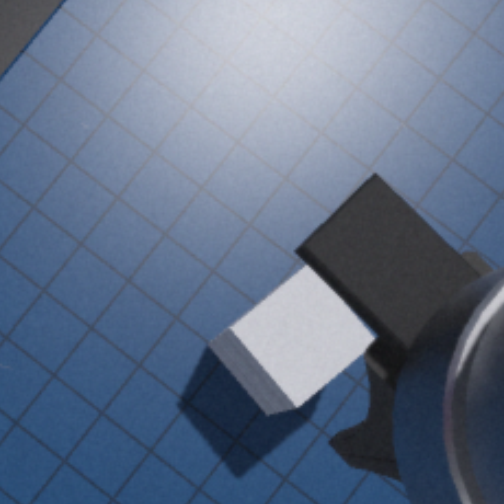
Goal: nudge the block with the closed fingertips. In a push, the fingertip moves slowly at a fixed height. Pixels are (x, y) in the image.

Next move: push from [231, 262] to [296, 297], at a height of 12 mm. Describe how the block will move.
It slides, and turns clockwise by about 30° (seen from above).
